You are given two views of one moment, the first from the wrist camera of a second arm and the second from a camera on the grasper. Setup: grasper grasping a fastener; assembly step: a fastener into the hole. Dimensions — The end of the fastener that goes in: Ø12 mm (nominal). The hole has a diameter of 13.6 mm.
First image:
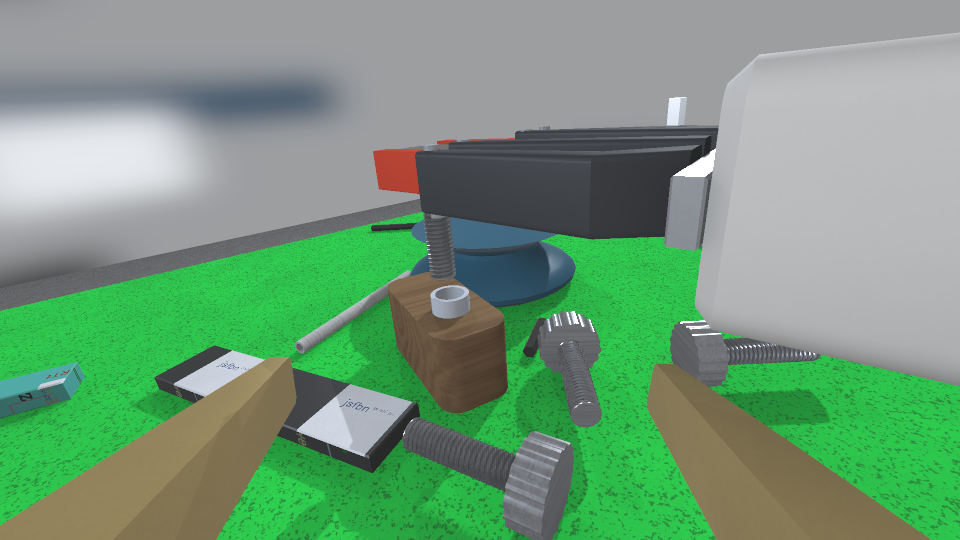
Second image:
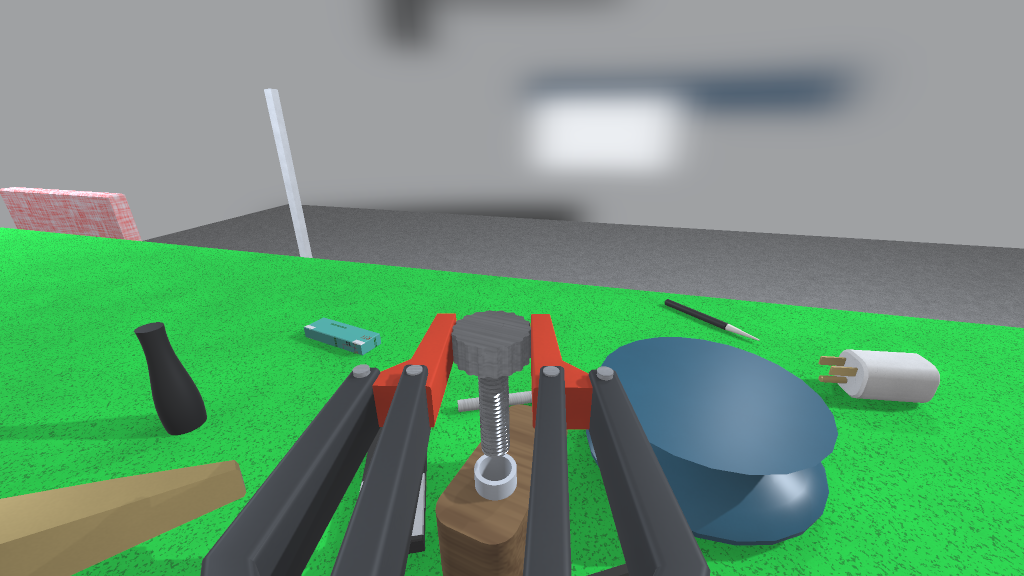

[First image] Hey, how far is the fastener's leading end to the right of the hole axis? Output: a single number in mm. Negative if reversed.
-2

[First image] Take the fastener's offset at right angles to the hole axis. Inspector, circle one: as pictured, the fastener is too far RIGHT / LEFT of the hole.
Left

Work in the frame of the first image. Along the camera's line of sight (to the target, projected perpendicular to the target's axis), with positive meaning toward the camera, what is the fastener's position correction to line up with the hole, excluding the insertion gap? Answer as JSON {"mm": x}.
{"mm": 2}

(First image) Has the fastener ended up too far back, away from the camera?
Yes

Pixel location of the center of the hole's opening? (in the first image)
(449, 293)

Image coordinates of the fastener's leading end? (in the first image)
(443, 275)

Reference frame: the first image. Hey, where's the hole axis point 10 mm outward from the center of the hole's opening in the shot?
(447, 273)

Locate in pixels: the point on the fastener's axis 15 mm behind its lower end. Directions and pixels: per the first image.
(439, 244)

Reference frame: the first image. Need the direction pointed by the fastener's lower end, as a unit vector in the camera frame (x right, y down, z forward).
[0.07, 0.93, 0.37]

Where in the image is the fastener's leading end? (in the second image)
(495, 447)

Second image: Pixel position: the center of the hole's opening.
(495, 467)

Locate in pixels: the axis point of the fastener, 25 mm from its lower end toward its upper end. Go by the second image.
(493, 398)

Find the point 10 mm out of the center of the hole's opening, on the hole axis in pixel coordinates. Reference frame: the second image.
(494, 449)

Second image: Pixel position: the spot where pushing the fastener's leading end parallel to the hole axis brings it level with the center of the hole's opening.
(496, 462)

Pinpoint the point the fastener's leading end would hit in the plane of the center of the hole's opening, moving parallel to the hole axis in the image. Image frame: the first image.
(445, 291)
